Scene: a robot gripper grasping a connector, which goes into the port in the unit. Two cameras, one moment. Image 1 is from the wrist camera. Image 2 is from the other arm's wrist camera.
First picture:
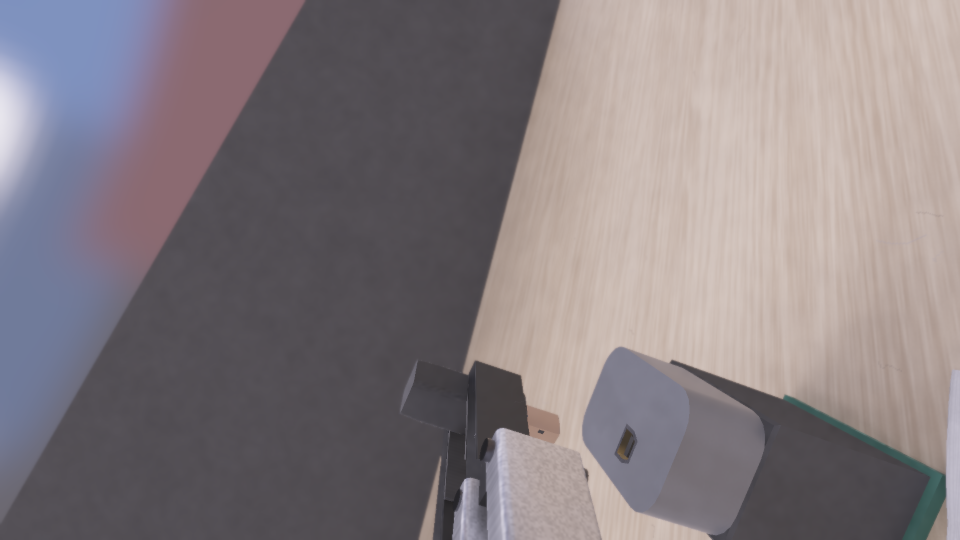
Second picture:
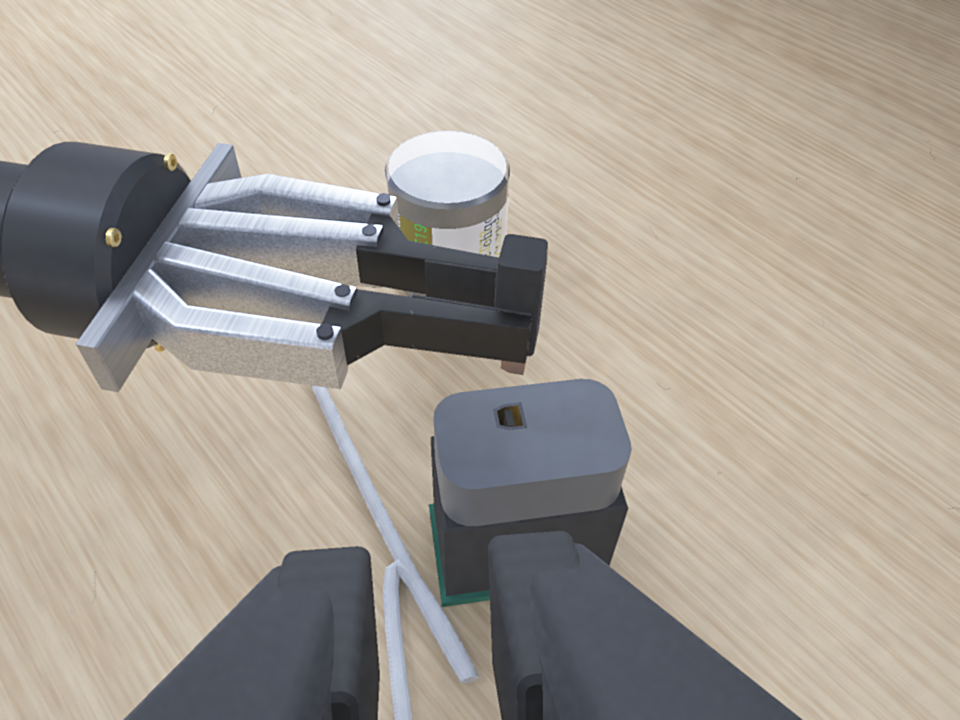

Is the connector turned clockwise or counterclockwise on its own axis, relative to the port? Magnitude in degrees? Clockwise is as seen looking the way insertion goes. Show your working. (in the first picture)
Across its tip, its midline runs from (548, 442) to (560, 423)
Matched to the port, that would run from (549, 445) to (559, 420)
So it's rolled about 20° clockwise
Final answer: clockwise, 20 degrees

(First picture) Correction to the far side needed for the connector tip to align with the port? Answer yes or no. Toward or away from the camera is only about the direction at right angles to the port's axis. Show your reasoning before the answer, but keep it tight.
The first picture: tip at (554, 433), port at (626, 445)
The second picture: tip at (513, 364), port at (509, 416)
Let g be the gap along the axis, d the offset away from the first picture's camera, and s the offset downward in the first picture
s ≈ 3.0 mm
In the first picture it looks 21.0 mm out along the axis: 0.88 g + 0.47 d = 21.0
In the second picture it looks -0.1 mm across the axis (right is positive): 0.85 d - 0.52 s = -0.1
Solving: g = 22.9 mm, d = 1.7 mm
Final answer: no

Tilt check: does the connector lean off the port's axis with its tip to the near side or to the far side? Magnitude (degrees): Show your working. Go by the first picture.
If it were straight, the connector would be seen about 69° from end-on
It's seen about 69° from end-on
Its back end leans 69 - 69 = 0°
Final answer: 0 degrees

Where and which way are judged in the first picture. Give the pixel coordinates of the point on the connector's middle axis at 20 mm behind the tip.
(493, 413)

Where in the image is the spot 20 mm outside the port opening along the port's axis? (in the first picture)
(567, 426)

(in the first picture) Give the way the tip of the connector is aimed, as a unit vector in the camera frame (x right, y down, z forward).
[0.93, 0.34, 0.17]

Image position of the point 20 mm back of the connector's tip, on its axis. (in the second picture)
(517, 320)

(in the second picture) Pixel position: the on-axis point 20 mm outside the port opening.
(512, 378)

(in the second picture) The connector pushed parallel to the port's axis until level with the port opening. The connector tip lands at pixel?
(510, 408)

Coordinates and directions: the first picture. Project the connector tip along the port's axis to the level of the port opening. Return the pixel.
(621, 454)

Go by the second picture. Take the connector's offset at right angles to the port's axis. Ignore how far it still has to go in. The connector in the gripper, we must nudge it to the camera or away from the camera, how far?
To the camera, 3.5 mm.
